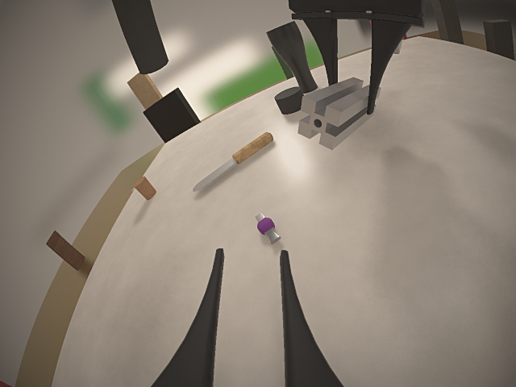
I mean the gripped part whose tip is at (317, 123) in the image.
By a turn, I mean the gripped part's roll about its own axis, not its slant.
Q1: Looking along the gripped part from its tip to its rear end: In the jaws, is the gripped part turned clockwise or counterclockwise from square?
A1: clockwise

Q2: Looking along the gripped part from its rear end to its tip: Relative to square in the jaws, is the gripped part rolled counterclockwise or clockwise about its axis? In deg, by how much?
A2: 10.0° counterclockwise
